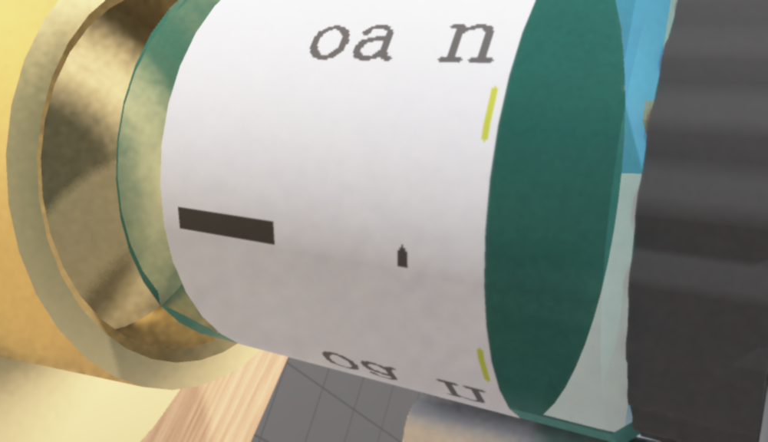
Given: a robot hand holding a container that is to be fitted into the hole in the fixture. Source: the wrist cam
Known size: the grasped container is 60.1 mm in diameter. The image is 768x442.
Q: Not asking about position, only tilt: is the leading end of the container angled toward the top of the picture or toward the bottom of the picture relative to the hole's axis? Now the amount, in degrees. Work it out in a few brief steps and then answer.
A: Leading end at (250, 158)
50 mm back along its center line: (538, 188)
If it were straight, that would be at (539, 157)
The difference has a component of 31.5 px toward the bottom of the picture
At about 7.42 px/mm, that's 31.5 / 7.42 = 4.2 mm
Its tail end leans asin(4.2 / 50) = 5° that way, so its leading end points toward the top of the picture
Answer: 5° up
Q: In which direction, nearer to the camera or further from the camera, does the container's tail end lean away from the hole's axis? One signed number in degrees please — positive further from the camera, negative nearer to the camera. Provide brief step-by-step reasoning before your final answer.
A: If it were straight, the container would be seen about 50° from end-on
It's seen about 51° from end-on
Its tail end leans 51 - 50 = 1° further from the camera, so its leading end points nearer to the camera
Answer: 1
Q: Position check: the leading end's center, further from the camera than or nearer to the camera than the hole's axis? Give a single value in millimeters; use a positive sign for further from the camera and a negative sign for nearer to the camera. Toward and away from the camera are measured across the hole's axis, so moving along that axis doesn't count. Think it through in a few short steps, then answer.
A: Leading end at (250, 158), hole at (206, 171)
Gap along the axis ≈ 8.6 mm
Pushed straight in, it lands at (212, 158)
Its miss has a component of 6.1 px further from the camera
Scale that way ≈ 4.01 px/mm
Offset = 6.1 / 4.01 = 1.5 mm
Answer: 1.5
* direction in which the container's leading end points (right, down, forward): [-0.86, -0.12, 0.49]
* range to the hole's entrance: 13.2 cm
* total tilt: 5°
